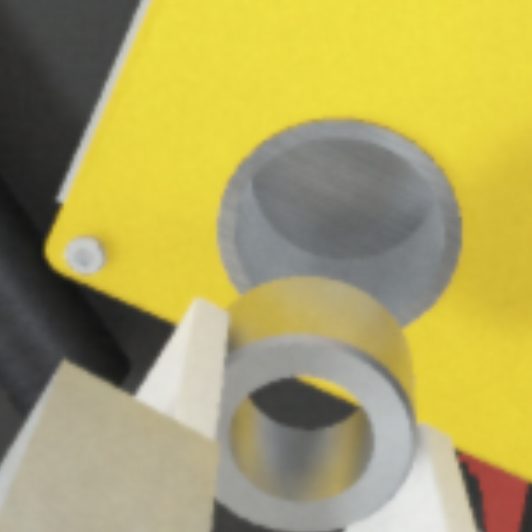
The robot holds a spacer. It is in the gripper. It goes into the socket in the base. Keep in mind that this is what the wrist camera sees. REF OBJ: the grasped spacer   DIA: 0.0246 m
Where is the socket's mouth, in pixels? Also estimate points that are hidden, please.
[338, 236]
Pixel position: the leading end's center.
[307, 372]
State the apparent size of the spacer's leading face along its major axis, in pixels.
211
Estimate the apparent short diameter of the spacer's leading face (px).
185
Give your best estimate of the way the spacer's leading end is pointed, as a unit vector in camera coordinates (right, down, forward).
[0.06, -0.39, 0.92]
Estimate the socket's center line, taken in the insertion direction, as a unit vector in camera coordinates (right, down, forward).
[0.08, -0.42, 0.90]
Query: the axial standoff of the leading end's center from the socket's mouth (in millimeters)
22.6
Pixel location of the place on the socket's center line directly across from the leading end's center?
[330, 320]
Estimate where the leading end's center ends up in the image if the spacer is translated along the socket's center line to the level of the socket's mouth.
[317, 284]
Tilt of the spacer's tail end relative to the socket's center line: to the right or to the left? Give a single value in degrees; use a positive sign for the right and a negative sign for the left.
1
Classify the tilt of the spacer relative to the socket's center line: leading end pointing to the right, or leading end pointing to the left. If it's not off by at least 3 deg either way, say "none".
none
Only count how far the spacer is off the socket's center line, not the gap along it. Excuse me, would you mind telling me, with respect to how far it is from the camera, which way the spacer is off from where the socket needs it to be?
Too far from the camera
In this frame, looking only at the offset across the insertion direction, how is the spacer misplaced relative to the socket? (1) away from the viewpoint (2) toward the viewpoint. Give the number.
1
